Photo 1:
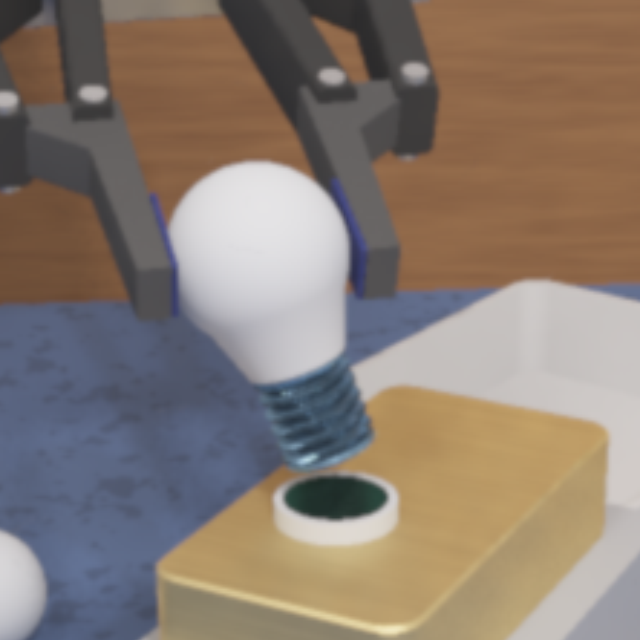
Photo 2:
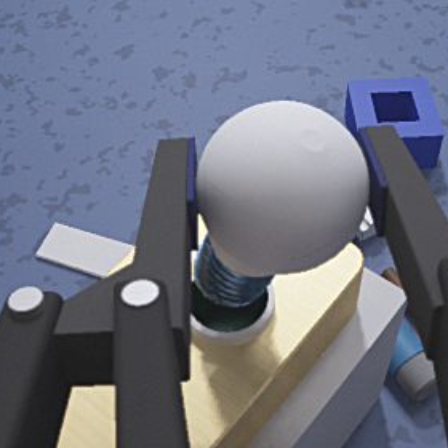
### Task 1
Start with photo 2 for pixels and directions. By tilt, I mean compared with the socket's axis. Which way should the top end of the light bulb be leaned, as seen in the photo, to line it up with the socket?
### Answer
Left
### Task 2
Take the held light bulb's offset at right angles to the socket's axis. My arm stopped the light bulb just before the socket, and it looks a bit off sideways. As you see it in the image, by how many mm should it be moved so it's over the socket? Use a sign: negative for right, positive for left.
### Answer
+0.9 mm
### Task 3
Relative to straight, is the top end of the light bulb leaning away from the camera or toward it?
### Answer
It leans 10 degrees toward the camera.
